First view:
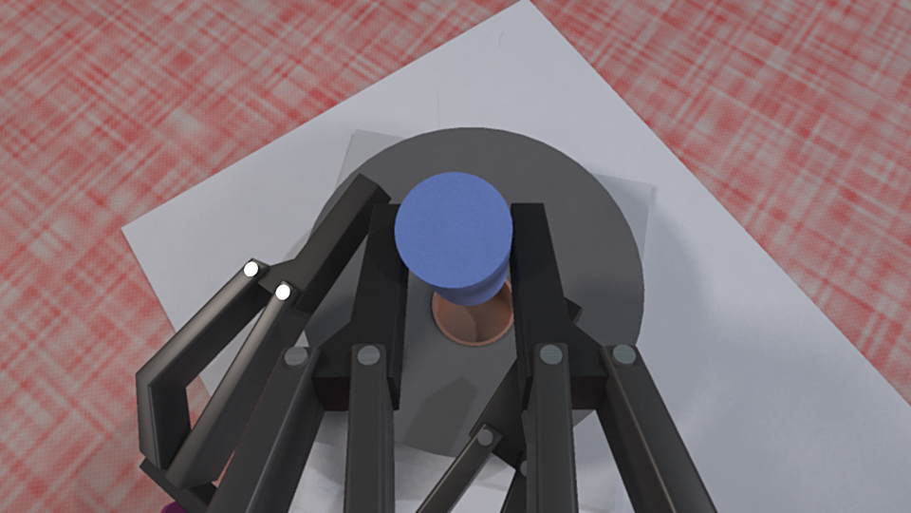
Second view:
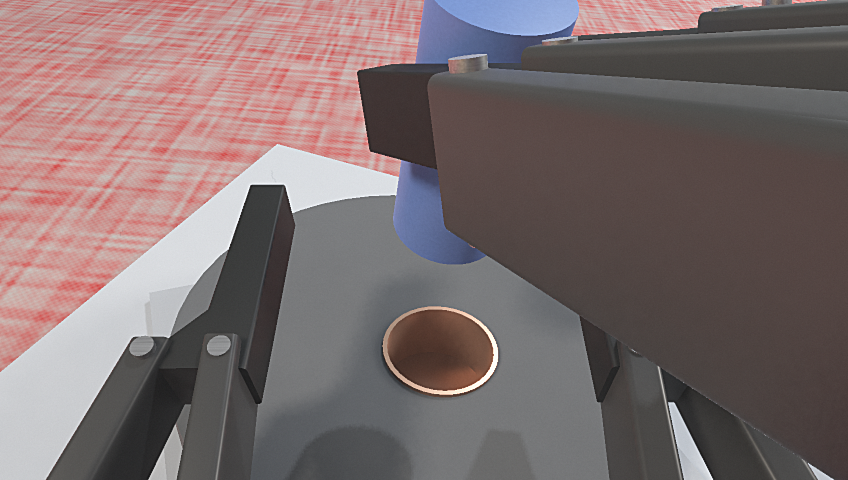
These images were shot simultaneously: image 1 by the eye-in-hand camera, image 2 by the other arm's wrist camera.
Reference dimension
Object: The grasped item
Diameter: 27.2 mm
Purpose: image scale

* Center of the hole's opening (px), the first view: (474, 303)
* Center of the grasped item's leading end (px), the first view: (467, 265)
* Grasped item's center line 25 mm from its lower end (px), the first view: (462, 253)
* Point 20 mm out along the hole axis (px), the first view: (475, 290)
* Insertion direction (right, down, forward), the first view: [0.01, 0.34, 0.94]
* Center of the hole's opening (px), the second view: (440, 347)
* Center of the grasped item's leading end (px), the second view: (447, 222)
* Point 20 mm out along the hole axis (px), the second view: (447, 299)
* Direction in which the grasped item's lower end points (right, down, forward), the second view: [-0.14, 0.65, 0.75]
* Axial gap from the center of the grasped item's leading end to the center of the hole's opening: 48.0 mm
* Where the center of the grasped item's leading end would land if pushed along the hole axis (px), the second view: (430, 350)
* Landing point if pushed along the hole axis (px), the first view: (465, 302)

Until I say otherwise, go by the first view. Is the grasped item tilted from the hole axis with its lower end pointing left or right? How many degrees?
Right, 3 degrees

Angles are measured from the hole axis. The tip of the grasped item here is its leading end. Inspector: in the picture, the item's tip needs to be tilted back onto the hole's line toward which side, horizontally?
Left

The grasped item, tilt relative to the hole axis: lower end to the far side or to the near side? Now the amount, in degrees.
Far side, 11 degrees

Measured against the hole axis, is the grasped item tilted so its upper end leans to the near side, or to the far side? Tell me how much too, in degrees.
Near side, 11 degrees
